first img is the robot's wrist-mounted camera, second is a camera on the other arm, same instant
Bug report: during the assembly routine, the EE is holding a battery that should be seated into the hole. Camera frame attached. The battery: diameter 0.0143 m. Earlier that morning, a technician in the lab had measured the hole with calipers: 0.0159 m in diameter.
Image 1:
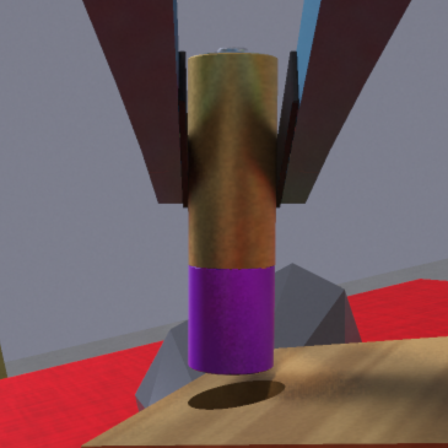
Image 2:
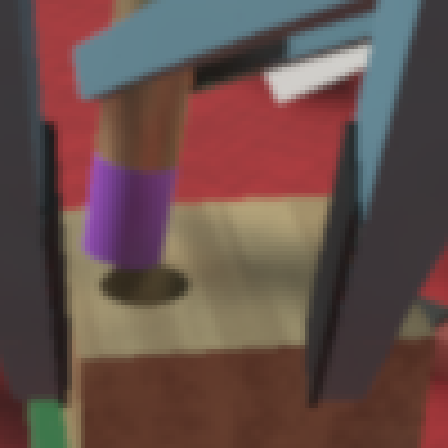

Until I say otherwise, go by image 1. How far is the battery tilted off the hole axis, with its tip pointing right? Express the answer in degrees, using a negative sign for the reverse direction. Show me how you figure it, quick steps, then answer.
Tip at [231, 366]
50 mm back along its center line: [232, 57]
If it were straight, that would be at [176, 63]
The difference has a component of 56.6 px right
At about 6.33 px/mm, that's 56.6 / 6.33 = 8.9 mm
Its back end leans asin(8.9 / 50) = 10° that way, so its tip points left
Final answer: -10
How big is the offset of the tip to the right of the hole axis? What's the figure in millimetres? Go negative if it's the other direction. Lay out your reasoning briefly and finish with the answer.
Tip at [231, 366], hole at [236, 394]
Gap along the axis ≈ 3.2 mm
Pushed straight in, it lands at [234, 385]
Its miss has a component of 0.2 px left
Scale that way ≈ 6.07 px/mm
Offset = 0.2 / 6.07 = 0.0 mm
Final answer: 0.0
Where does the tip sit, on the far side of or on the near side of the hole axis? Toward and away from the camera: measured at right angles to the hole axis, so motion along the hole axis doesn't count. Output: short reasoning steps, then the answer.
Image 1: tip at [231, 366], hole at [236, 394]
Image 2: tip at [122, 253], hole at [144, 284]
Let g be the gap along the axis, d the offset away from image 1's camera, and s the offset to the right in image 1
s ≈ 0.0 mm
In image 1 it looks 4.7 mm out along the axis: 0.97 g + 0.24 d = 4.7
In image 2 it looks -3.9 mm across the axis (right is positive): -0.59 d + 0.81 s = -3.9
Solving: g = 3.2 mm, d = 6.6 mm
Final answer: Far side
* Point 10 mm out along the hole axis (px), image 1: [225, 334]
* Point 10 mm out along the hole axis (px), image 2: [144, 231]
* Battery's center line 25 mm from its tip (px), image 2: [143, 111]
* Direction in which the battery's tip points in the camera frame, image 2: [-0.15, 0.82, 0.55]
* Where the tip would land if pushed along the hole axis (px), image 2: [122, 270]
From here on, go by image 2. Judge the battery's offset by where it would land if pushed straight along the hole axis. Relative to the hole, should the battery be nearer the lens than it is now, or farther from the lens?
Nearer
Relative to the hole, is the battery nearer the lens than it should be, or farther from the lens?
Farther
